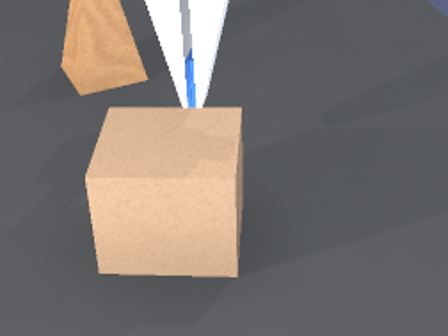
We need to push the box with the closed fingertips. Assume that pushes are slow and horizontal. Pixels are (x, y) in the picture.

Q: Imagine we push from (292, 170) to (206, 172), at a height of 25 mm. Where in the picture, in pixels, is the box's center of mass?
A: (171, 189)

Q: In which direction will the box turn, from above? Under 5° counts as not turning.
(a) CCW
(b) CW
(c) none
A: a
